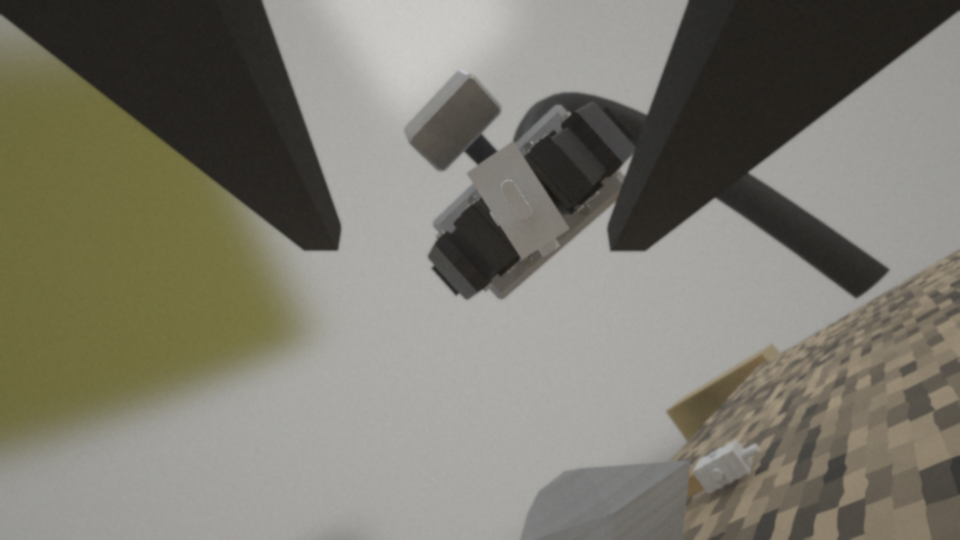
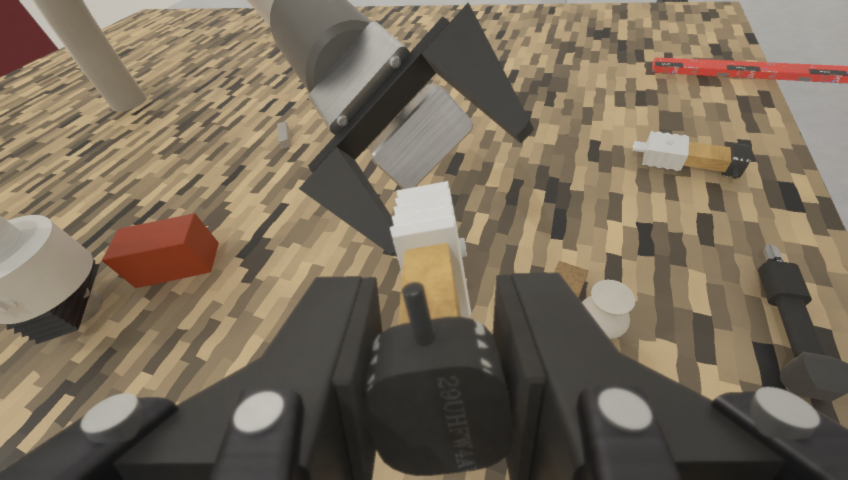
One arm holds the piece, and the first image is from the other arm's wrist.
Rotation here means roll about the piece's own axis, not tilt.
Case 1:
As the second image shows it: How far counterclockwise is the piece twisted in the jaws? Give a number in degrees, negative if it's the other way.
9
